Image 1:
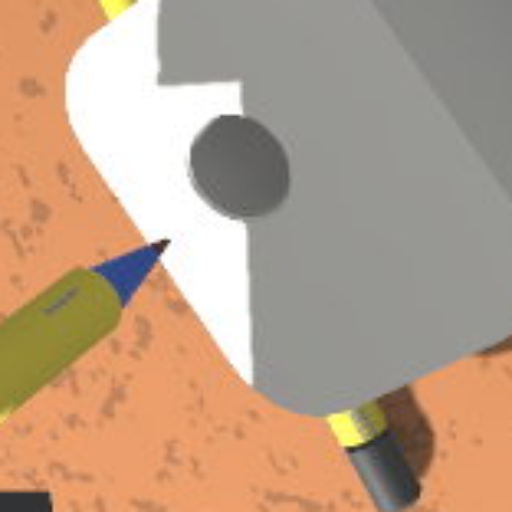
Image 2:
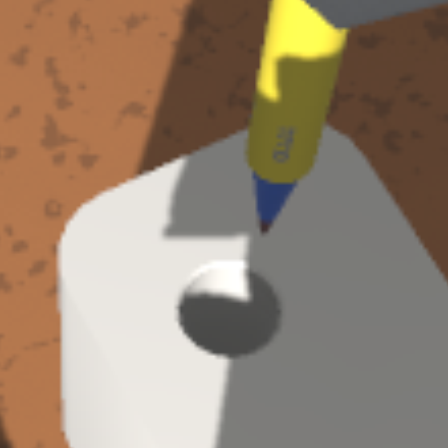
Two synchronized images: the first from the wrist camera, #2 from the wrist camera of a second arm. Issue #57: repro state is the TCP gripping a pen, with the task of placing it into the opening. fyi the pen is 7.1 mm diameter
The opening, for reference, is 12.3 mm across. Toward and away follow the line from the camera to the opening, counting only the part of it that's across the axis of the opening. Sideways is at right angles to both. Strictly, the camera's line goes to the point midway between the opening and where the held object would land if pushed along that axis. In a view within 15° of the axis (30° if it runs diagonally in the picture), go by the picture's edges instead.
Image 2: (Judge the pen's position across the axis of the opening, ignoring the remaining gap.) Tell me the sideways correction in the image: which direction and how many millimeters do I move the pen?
Left, 2.0 mm
